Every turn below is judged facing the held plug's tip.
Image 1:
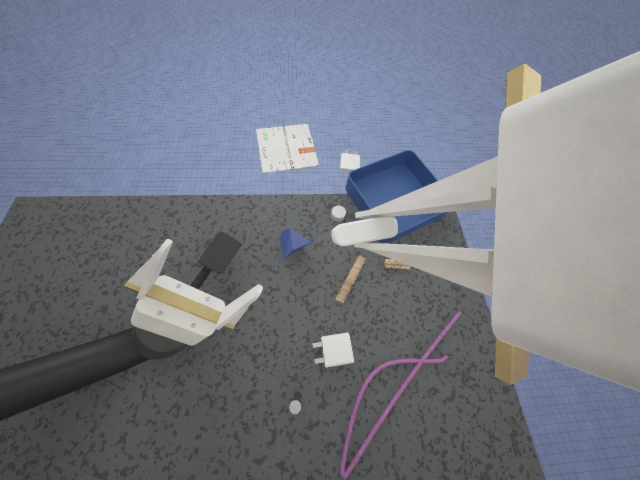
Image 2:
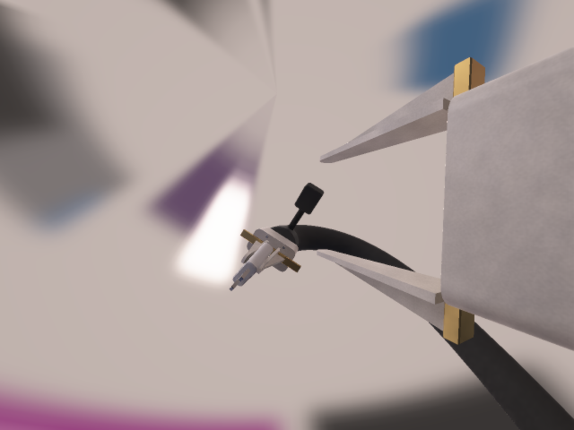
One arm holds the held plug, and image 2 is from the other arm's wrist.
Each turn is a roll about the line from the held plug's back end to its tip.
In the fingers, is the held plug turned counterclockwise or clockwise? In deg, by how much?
12.3° clockwise
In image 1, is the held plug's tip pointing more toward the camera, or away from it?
away
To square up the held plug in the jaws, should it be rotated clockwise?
no
